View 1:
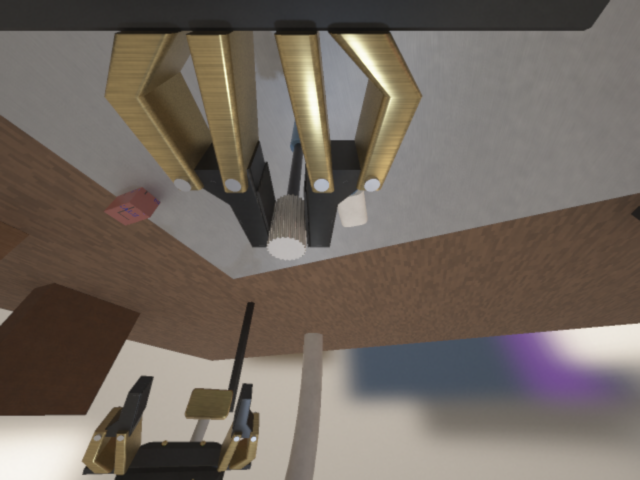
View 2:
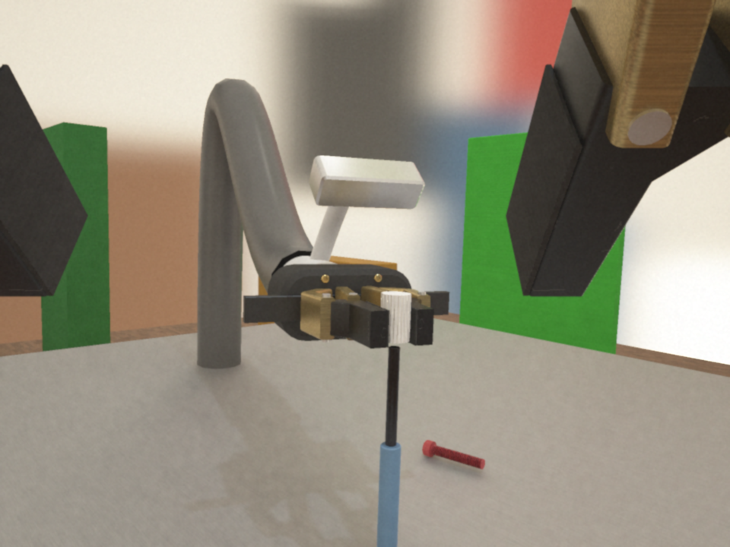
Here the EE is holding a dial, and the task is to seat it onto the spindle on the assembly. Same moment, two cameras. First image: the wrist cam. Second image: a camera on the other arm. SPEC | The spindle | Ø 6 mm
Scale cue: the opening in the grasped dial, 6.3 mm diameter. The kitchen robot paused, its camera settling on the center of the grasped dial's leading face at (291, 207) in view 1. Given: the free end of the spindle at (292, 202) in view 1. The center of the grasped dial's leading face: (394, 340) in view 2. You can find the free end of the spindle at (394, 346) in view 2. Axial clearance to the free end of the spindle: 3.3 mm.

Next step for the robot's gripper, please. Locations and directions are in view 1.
It's lined up and straight, so push it straight on.
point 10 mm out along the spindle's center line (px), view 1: (290, 217)
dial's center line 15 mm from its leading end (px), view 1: (288, 232)
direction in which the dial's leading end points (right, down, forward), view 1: [0.00, -0.77, 0.63]
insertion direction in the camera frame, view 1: [0.00, -0.78, 0.63]
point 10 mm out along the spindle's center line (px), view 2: (395, 327)
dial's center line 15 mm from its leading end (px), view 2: (395, 310)
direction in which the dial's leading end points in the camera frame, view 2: [-0.03, 0.99, 0.10]
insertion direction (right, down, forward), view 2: [-0.03, 0.99, 0.10]
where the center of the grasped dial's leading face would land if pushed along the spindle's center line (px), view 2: (394, 346)
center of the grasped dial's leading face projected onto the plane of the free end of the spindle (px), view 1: (292, 202)
